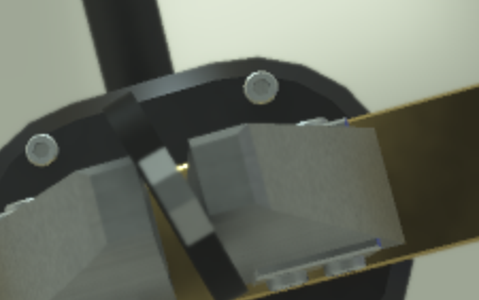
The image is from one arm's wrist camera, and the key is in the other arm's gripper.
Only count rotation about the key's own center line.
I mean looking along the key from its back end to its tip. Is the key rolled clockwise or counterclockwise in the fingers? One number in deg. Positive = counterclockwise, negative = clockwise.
-15
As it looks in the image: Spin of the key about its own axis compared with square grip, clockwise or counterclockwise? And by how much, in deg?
Counterclockwise, 15 deg
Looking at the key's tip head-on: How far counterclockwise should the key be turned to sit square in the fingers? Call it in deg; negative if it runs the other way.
-15
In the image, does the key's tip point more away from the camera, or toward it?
Toward
